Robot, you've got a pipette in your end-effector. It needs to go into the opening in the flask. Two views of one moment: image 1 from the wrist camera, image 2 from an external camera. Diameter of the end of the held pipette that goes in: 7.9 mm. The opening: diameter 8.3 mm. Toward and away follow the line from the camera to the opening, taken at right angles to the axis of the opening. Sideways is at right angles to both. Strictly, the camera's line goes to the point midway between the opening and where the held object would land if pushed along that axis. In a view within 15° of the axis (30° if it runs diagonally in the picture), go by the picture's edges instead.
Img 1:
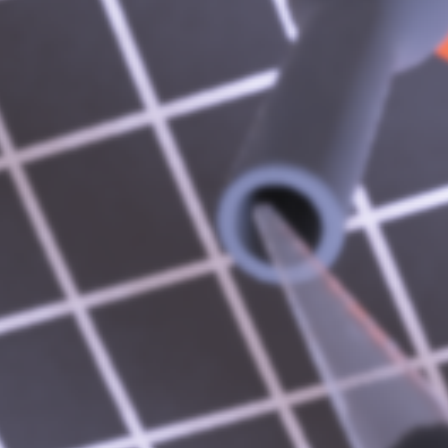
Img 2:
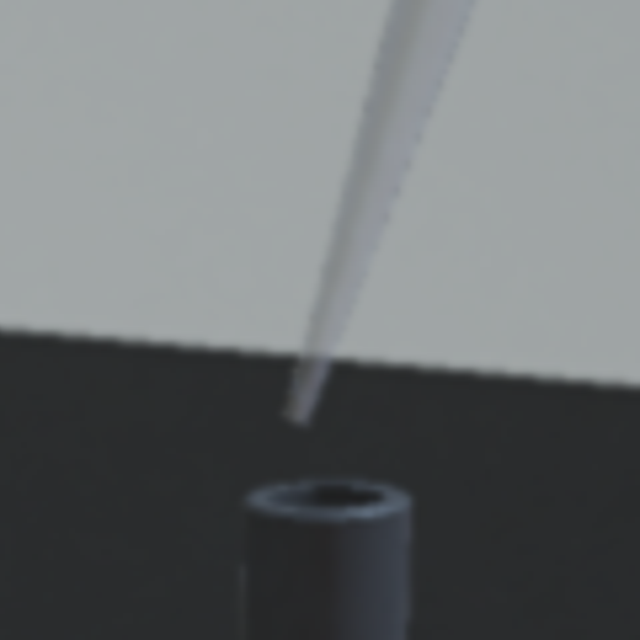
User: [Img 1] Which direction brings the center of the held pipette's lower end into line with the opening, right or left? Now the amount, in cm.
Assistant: Right, 0.17 cm
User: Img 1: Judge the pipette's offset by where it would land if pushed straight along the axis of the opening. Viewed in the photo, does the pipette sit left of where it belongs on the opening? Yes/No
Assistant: Yes
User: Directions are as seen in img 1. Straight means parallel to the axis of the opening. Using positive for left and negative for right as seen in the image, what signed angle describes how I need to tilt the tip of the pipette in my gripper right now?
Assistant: -19°
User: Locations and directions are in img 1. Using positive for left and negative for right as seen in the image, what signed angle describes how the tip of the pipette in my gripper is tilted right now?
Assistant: 19°
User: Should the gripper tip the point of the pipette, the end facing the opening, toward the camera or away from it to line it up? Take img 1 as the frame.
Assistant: Toward the camera
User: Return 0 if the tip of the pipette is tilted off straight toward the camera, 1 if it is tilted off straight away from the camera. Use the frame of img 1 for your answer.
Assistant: 1
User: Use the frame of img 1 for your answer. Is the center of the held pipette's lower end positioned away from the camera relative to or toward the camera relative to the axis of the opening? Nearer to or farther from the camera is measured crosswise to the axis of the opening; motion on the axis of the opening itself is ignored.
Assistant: Toward
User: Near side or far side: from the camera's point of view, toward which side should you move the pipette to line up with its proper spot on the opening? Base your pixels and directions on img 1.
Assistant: Far side
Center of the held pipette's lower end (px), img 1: (263, 213)
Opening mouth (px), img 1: (278, 225)
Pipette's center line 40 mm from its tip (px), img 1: (393, 416)
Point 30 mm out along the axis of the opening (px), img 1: (219, 387)
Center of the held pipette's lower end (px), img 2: (295, 421)
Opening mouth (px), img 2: (326, 497)
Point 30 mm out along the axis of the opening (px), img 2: (337, 80)
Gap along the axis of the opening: 0.52 cm
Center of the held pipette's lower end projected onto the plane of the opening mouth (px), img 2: (293, 490)
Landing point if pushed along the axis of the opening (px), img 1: (272, 189)
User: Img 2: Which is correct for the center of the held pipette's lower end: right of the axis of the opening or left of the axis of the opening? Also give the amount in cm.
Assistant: Left, 0.23 cm
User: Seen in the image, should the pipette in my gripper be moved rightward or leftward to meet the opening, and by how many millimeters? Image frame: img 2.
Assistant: Rightward, 2.3 mm
